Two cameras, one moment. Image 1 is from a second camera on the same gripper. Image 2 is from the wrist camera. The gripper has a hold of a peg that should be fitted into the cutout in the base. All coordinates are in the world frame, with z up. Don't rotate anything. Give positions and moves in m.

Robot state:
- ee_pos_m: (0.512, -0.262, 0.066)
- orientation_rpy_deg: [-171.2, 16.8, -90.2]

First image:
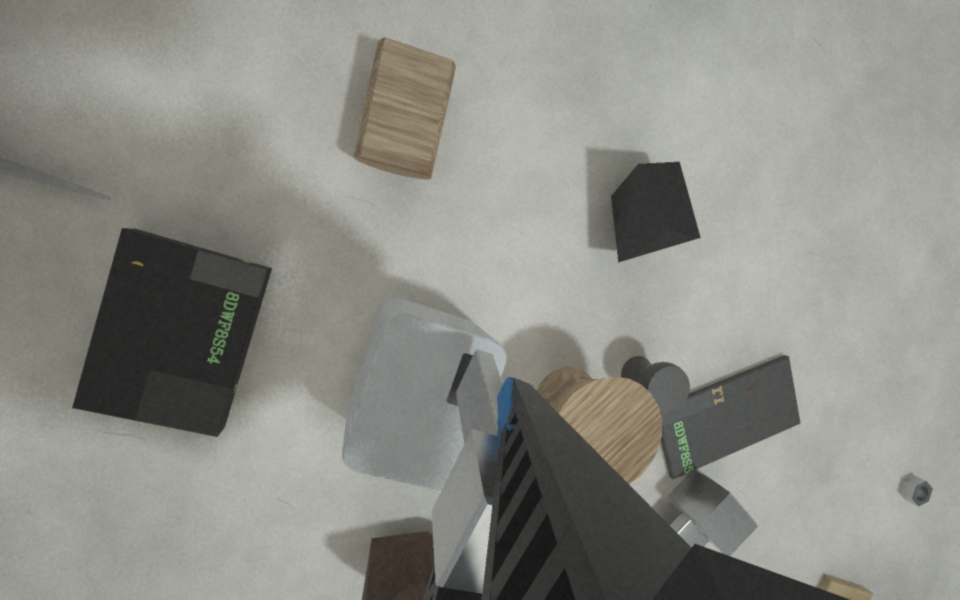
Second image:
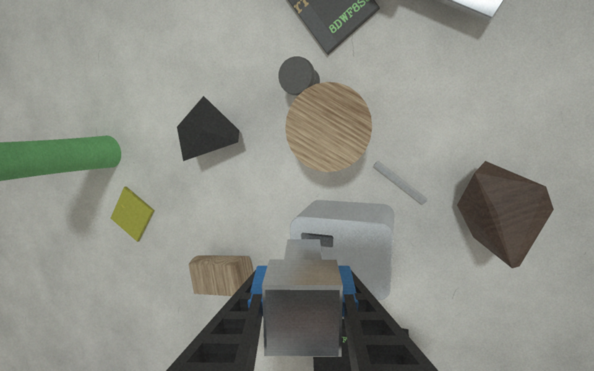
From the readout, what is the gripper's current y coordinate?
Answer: -0.262 m

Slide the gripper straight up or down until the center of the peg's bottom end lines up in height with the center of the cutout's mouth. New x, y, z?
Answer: (0.512, -0.262, 0.058)
